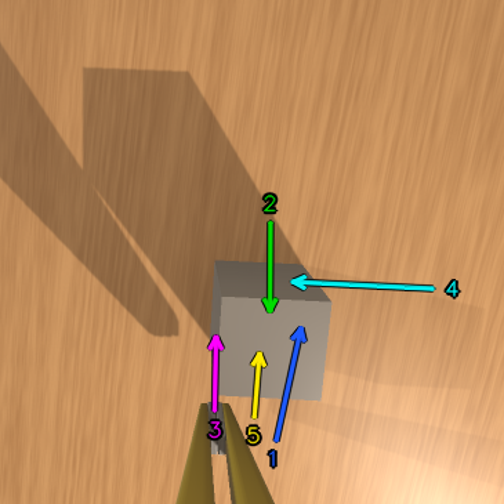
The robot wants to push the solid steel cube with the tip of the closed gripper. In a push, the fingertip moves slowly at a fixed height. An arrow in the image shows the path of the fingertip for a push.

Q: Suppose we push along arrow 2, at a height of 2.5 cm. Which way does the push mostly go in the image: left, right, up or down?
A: down

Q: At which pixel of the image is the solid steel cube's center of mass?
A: [262, 323]

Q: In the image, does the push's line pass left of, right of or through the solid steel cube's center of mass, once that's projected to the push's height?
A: Through it

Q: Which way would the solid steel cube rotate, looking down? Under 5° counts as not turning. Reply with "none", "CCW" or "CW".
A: none
